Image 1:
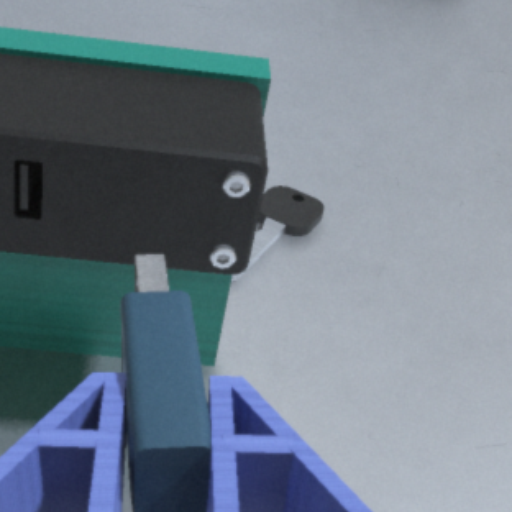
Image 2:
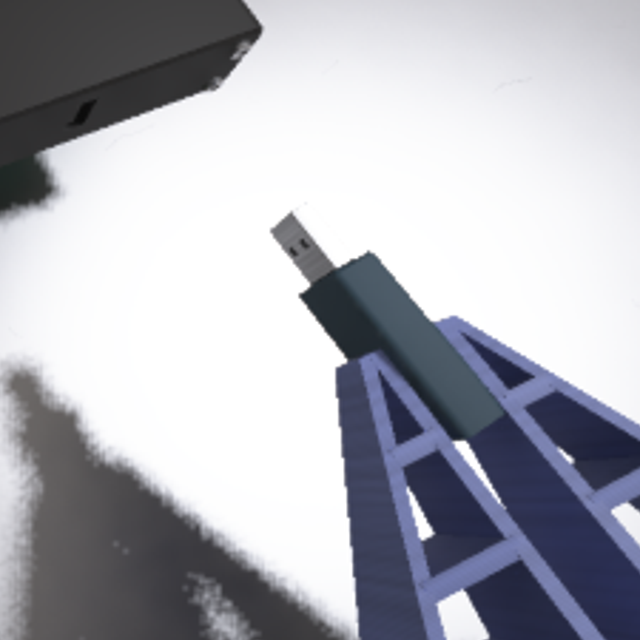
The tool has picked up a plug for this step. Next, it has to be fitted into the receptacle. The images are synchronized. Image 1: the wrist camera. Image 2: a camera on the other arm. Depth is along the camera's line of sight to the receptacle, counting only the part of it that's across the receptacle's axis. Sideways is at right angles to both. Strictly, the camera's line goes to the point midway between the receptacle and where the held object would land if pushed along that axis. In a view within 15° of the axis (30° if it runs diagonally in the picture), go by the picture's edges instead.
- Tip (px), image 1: (149, 285)
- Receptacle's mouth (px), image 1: (28, 190)
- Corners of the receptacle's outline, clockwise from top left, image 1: (14, 159), (43, 162), (41, 220), (14, 217)
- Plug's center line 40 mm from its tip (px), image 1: (171, 484)
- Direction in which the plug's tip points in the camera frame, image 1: [-0.09, -0.69, 0.72]
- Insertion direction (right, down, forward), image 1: [0.01, -0.70, 0.72]
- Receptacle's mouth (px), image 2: (80, 115)
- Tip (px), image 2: (287, 216)
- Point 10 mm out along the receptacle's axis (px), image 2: (103, 155)
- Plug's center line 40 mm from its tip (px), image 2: (452, 422)
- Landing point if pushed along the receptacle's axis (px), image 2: (185, 61)
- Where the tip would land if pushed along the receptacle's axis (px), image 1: (156, 160)
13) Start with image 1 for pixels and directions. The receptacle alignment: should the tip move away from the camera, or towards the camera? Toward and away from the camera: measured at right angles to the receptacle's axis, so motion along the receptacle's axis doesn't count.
Away
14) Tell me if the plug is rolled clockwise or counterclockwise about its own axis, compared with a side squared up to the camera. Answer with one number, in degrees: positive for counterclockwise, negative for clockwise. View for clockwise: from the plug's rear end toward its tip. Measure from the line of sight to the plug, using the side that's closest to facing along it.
-6
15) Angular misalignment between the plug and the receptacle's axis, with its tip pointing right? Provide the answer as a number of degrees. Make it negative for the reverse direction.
-6
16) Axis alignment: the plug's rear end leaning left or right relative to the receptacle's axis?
Right
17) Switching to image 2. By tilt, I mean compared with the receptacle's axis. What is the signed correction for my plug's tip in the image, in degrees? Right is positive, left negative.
6°
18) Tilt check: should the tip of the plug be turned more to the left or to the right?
right
